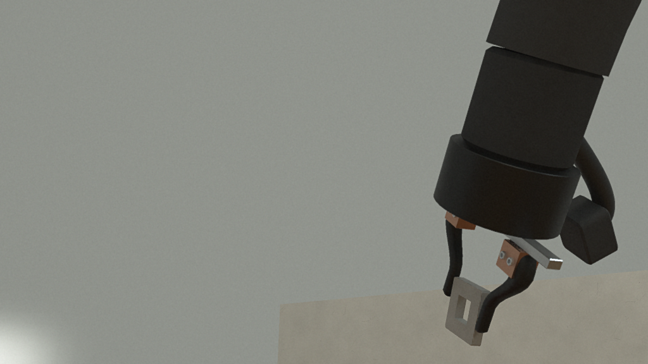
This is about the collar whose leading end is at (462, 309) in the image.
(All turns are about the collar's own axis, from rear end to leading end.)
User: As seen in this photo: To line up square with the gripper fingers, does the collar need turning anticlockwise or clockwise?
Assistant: Clockwise
